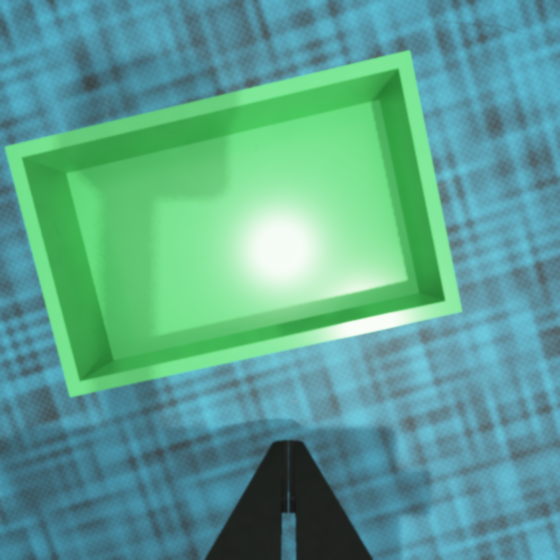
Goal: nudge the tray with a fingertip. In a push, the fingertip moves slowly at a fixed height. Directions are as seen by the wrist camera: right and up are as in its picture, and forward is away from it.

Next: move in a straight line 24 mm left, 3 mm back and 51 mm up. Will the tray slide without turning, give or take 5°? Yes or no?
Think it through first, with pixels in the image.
The push goes from [288, 446] to [216, 295].
In the image, it goes mostly up.
The center of mass is at [241, 232].
The push's line passes left of the center of mass.
Pushing up, left of the center of mass, turns it clockwise.
Answer: No

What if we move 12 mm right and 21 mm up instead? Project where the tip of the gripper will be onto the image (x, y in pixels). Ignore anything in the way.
[323, 382]

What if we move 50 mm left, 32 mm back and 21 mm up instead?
[99, 412]

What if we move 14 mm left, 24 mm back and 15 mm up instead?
[240, 426]

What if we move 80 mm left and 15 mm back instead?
[22, 466]

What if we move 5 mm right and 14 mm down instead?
[304, 487]

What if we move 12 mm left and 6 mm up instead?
[252, 428]

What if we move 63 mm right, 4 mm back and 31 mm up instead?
[481, 356]
